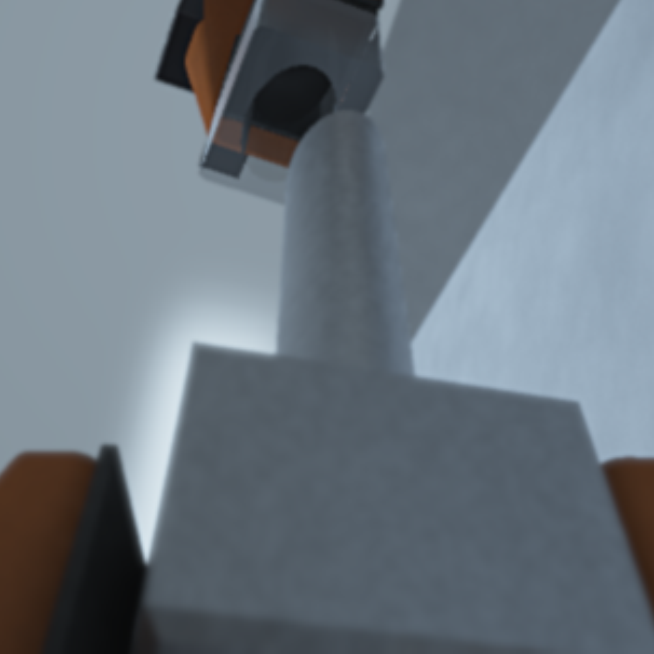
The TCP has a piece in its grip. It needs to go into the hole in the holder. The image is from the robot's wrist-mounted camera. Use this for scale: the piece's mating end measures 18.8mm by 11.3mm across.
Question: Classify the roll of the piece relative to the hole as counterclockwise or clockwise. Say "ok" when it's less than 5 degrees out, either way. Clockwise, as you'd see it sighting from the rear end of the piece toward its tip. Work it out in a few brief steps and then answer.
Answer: Across its tip, its midline runs from (292,168) to (377,184)
Matched to the hole, that would run from (294,163) to (375,190)
So it's rolled about 8° counterclockwise
=> Counterclockwise

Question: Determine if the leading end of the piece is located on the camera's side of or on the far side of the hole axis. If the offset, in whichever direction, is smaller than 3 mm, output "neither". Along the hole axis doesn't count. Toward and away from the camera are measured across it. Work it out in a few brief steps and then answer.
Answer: Tip at (335,176), hole at (288,126)
Gap along the axis ≈ 14.1 mm
Pushed straight in, it lands at (336,115)
Its miss has a component of 14.2 px towards the camera
Scale that way ≈ 6.47 px/mm
Offset = 14.2 / 6.47 = 2.2 mm
=> neither

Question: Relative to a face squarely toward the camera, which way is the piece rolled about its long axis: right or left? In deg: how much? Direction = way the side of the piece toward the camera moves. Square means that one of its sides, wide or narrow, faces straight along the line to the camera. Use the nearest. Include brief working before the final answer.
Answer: Across its tip, its midline runs from (292,168) to (377,184)
Square to the camera, that would run from (291,178) to (379,175)
So it's rolled about 15° right
=> 15 degrees right

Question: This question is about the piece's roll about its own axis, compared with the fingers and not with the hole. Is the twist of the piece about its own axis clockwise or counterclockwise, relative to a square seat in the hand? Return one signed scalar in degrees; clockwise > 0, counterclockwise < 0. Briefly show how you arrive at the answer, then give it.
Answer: Across its tip, its midline runs from (292,168) to (377,184)
Square in the fingers, that would run from (291,177) to (379,176)
So it's rolled about 14° clockwise
=> 14

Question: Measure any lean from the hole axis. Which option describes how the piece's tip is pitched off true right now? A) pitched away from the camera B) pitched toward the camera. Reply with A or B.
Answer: A

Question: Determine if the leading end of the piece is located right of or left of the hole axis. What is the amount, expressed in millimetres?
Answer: 6.3 mm right

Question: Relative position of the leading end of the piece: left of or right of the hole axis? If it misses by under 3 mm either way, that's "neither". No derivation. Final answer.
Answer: Right

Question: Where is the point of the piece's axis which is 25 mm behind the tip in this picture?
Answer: (339,327)

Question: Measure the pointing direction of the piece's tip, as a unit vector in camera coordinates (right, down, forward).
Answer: [-0.02, -0.51, 0.86]

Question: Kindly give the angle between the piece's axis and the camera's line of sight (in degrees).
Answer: 33

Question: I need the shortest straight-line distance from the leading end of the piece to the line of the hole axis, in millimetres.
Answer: 6.6
